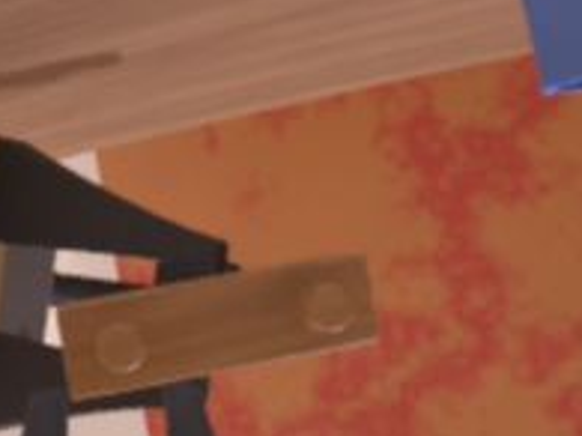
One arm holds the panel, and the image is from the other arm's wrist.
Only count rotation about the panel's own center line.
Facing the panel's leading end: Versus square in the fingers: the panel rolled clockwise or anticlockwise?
Anticlockwise

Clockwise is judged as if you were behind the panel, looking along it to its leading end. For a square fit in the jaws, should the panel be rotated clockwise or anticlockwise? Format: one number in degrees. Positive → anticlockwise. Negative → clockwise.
18.6
